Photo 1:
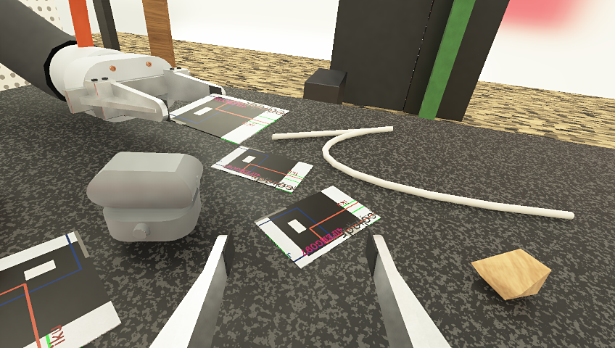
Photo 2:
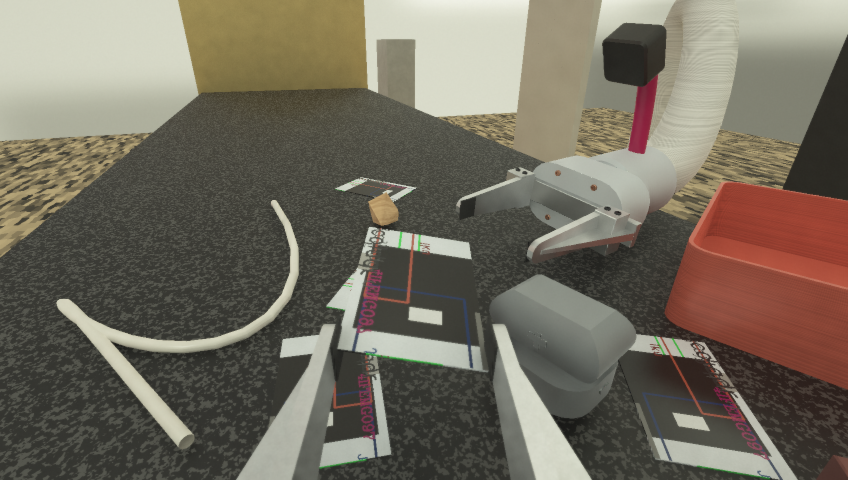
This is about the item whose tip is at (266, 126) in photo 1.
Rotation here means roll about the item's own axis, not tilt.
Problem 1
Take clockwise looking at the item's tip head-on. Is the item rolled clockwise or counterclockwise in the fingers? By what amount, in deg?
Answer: Counterclockwise, 9.2°
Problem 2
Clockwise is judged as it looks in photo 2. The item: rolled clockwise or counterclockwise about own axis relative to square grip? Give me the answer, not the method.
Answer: Clockwise
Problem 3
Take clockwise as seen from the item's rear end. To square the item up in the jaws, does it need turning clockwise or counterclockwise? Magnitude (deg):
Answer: Counterclockwise, 9.2°
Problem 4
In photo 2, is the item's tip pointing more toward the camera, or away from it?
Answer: Away
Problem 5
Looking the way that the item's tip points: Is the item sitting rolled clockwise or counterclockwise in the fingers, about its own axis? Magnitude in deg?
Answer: Clockwise, 9.2°
